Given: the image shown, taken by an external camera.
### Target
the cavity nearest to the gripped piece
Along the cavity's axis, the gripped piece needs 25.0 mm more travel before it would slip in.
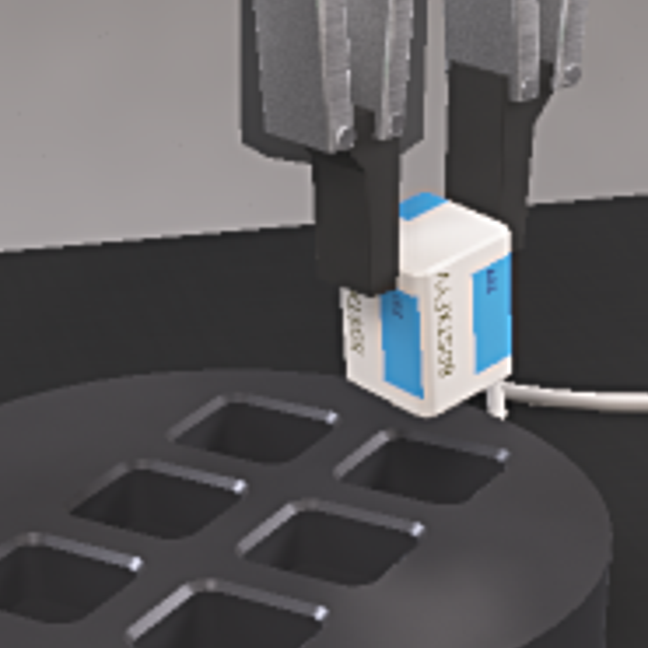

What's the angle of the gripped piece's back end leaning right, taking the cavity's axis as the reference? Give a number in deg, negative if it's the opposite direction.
-4

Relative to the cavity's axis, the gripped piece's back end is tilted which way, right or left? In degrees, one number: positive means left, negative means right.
4

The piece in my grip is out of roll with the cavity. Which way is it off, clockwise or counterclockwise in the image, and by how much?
Clockwise, by 20°.

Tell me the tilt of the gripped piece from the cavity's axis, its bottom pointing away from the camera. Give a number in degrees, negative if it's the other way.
9
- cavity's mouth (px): (423, 465)
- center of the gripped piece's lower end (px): (429, 375)
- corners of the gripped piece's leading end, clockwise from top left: (346, 378), (431, 333), (512, 373), (426, 420)
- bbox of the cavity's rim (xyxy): [332, 428, 512, 504]
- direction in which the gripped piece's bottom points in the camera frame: [0.12, 0.80, 0.59]
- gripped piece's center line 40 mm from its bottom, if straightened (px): (434, 223)
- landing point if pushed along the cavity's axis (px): (425, 466)
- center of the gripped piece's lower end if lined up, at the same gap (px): (426, 374)
